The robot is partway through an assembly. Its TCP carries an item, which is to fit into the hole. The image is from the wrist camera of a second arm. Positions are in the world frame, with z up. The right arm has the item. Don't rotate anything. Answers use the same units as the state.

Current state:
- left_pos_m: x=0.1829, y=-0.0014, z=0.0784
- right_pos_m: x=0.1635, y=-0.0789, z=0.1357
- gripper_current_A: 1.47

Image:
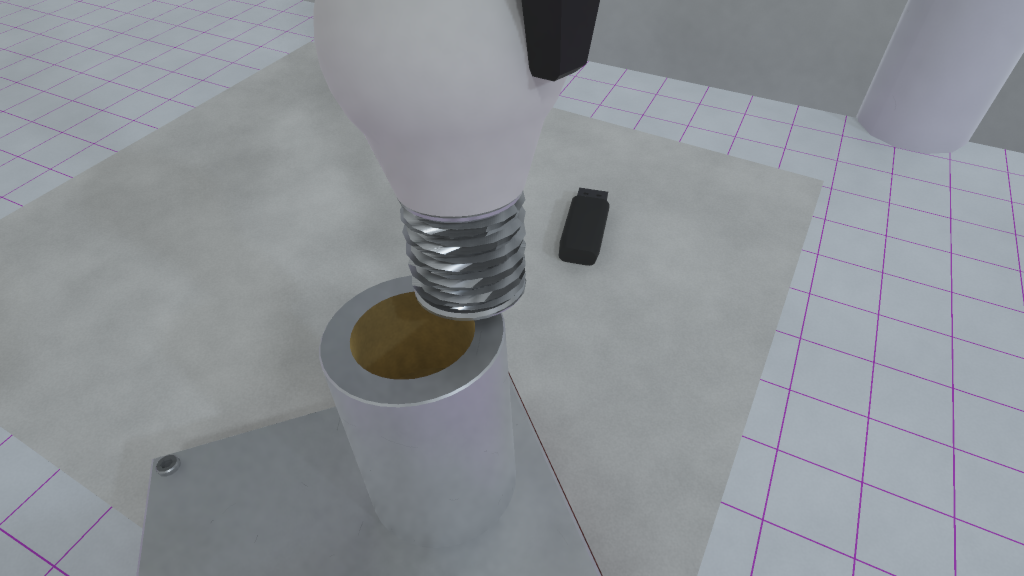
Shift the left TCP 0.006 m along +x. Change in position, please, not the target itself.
x=0.0060, y=0.0000, z=0.0000
